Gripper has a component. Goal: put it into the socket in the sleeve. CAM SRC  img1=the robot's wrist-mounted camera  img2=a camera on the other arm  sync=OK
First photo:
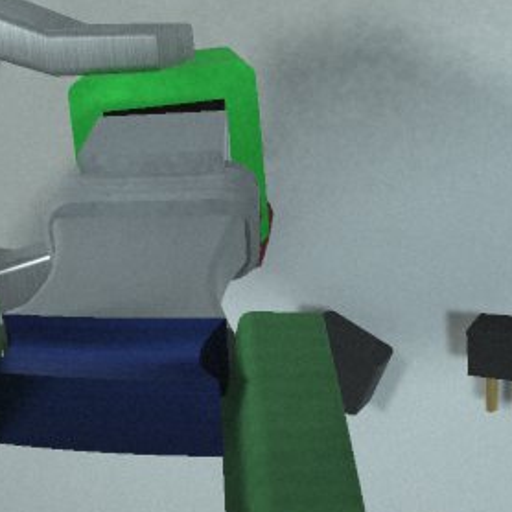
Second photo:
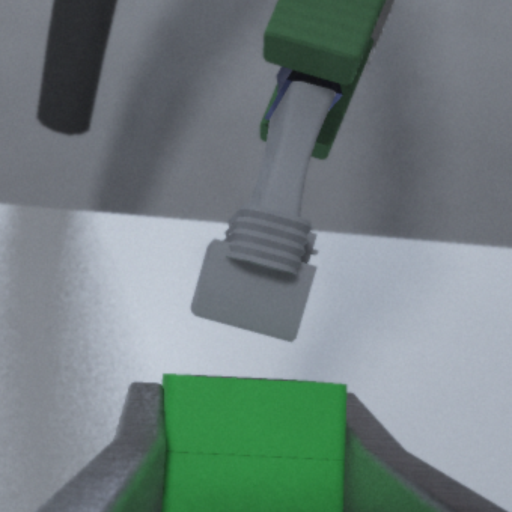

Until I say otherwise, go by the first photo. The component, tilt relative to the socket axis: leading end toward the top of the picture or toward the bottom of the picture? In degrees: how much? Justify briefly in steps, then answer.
Leading end at (169, 169)
50 mm back along its center line: (116, 353)
If it were straight, that would be at (167, 272)
The difference has a component of 88.2 px toward the bottom of the picture
At about 7.75 px/mm, that's 88.2 / 7.75 = 11.4 mm
Its rear end leans asin(11.4 / 50) = 13° that way, so its leading end points toward the top of the picture
=> up, 13°

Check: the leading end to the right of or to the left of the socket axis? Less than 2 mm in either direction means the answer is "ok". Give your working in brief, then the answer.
Leading end at (169, 169), socket at (170, 164)
Gap along the axis ≈ 11.8 mm
Pushed straight in, it lands at (169, 155)
Its miss has a component of 0.9 px to the left
Scale that way ≈ 5.19 px/mm
Offset = 0.9 / 5.19 = 0.2 mm
=> ok

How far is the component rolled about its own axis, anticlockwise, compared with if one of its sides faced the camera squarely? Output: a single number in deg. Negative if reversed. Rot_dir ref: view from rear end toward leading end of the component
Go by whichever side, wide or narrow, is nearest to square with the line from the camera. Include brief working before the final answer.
Across its leading end, its midline runs from (111, 171) to (228, 166)
Square to the camera, that would run from (111, 153) to (226, 184)
So it's rolled about 19° anticlockwise
=> +19

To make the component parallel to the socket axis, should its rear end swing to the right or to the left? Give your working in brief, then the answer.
Leading end at (169, 169)
50 mm back along its center line: (116, 353)
If it were straight, that would be at (167, 272)
The difference has a component of 50.2 px to the left
At about 8.74 px/mm, that's 50.2 / 8.74 = 5.7 mm
Its rear end leans asin(5.7 / 50) = 7° that way, so its leading end points to the right
=> right

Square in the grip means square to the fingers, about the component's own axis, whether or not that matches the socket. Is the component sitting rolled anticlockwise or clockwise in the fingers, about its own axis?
anticlockwise

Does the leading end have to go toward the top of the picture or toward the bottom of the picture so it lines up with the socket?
down

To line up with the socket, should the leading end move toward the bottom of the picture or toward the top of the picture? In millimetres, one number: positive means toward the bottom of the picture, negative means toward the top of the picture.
+1.9
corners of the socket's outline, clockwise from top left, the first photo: (102, 111), (224, 98), (235, 215), (116, 227)
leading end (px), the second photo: (237, 326)
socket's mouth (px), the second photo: (243, 378)
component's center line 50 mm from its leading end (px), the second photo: (298, 110)
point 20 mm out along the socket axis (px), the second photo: (247, 291)
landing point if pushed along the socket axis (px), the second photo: (235, 377)

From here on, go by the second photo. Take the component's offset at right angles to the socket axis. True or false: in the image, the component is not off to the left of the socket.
False

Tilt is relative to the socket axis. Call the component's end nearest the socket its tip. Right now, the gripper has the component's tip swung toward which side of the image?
Left
